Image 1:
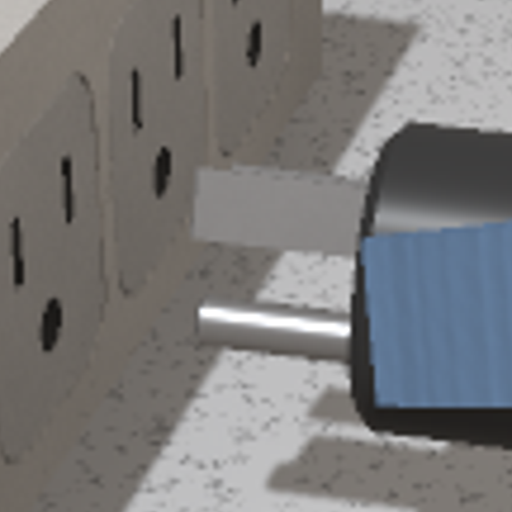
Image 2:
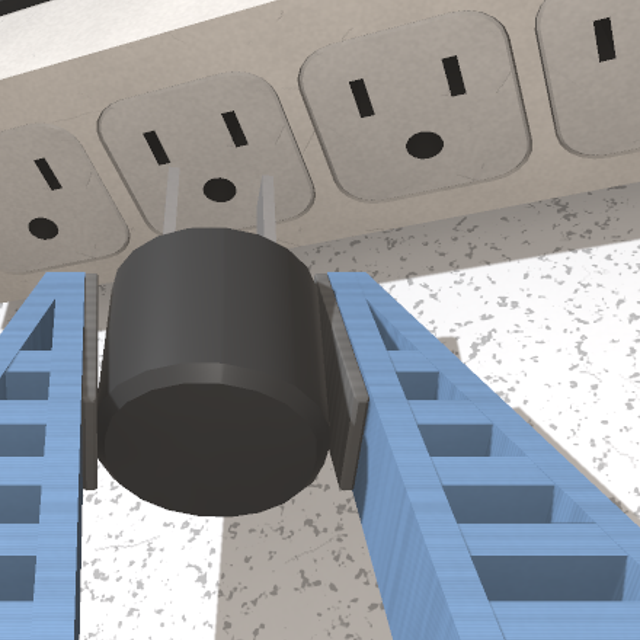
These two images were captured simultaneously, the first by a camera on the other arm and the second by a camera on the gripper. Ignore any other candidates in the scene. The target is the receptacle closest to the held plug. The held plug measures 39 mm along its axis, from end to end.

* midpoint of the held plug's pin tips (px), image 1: (206, 255)
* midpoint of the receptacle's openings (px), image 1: (47, 270)
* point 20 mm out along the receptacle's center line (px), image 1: (255, 301)
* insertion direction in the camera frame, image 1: [-0.98, -0.16, 0.15]
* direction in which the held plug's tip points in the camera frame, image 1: [-0.98, -0.13, 0.11]
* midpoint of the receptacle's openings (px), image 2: (206, 163)
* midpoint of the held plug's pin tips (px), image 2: (214, 213)
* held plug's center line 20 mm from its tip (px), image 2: (212, 322)
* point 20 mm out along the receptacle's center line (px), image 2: (197, 256)
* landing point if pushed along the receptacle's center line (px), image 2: (220, 148)
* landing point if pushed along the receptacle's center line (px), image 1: (57, 234)
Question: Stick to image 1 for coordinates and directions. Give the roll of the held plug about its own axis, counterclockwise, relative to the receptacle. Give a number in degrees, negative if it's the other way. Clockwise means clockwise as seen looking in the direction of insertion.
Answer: -25.4
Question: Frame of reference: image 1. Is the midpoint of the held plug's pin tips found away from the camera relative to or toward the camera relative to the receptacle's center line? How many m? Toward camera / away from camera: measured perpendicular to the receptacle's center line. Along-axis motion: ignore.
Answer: 0.0015 m away
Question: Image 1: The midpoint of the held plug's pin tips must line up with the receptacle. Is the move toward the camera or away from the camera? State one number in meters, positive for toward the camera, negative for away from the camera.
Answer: +0.0015
